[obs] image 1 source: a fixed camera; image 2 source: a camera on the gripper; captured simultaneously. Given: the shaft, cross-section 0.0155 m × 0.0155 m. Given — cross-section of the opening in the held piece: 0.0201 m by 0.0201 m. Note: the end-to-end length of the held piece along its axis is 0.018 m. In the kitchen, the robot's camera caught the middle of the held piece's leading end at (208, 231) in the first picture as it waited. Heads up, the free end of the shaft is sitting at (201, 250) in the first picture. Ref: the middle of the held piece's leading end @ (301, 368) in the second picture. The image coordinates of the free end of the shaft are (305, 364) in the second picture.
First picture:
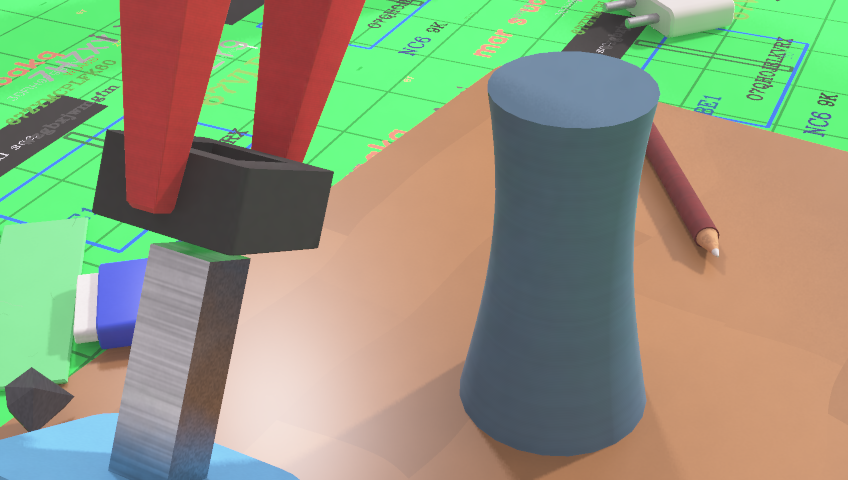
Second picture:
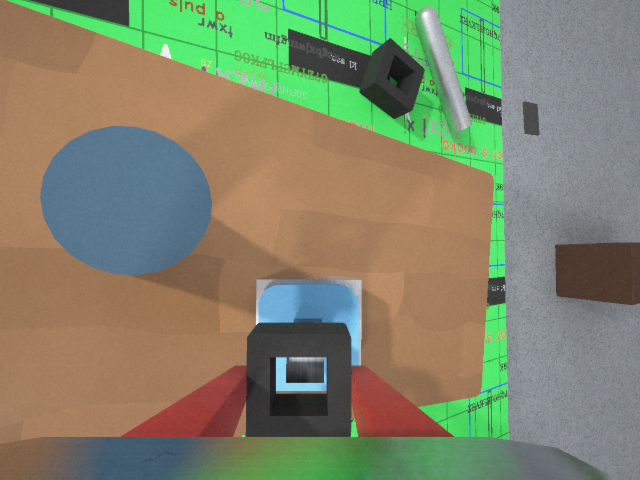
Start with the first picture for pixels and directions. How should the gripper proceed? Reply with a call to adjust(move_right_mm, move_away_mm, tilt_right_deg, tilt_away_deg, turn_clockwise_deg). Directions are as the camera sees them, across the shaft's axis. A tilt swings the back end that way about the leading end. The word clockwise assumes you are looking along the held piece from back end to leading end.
adjust(-0.7, -1.2, 0, 0, 0)
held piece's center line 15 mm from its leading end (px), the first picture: (222, 163)
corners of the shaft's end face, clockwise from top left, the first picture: (150, 243), (193, 240), (250, 258), (209, 262)
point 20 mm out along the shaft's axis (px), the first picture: (219, 160)
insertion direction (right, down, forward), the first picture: [-0.21, 0.97, 0.13]
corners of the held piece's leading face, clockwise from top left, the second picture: (256, 322), (346, 322), (346, 414), (255, 414)
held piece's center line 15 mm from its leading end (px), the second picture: (299, 383)
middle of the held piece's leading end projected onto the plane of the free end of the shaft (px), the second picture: (301, 364)
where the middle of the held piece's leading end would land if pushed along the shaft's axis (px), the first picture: (205, 250)
